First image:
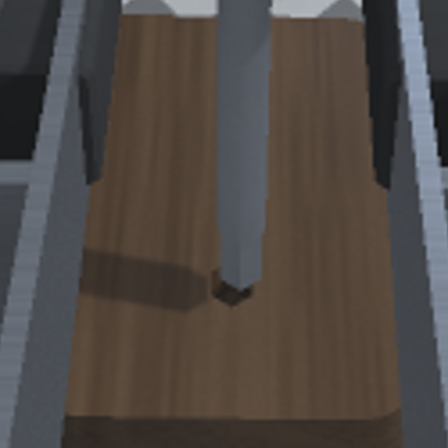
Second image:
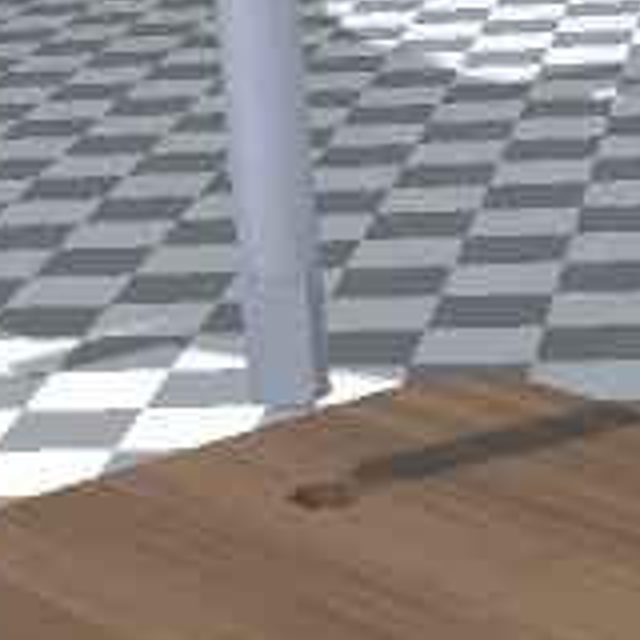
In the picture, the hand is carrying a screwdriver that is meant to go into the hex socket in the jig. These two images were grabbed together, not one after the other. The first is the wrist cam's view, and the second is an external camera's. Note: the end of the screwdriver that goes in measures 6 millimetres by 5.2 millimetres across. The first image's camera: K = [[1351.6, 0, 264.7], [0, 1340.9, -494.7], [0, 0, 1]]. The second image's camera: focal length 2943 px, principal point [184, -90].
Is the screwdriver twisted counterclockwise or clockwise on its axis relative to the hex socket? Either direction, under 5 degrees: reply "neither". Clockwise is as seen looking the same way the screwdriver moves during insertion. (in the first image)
neither
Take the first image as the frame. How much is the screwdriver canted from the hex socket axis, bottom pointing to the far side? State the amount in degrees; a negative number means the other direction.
0
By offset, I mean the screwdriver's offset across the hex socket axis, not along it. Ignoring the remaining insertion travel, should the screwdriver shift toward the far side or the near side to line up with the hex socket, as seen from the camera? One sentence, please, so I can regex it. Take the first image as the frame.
It should shift toward the far side.
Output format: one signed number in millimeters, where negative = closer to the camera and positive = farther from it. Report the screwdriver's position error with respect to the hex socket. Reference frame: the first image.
-2
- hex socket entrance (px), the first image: [232, 283]
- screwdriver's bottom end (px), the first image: [240, 269]
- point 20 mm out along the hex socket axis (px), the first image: [232, 192]
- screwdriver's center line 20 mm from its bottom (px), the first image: [242, 174]
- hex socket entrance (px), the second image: [329, 494]
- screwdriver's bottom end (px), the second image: [291, 399]
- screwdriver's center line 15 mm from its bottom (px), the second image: [274, 198]
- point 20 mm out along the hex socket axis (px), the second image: [306, 226]
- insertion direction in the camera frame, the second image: [0.09, 0.99, 0.14]
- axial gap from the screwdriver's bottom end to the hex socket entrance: 7 mm
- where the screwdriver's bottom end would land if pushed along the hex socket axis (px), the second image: [298, 492]
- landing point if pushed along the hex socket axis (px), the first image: [240, 299]
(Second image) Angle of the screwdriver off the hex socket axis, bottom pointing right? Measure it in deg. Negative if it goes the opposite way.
0
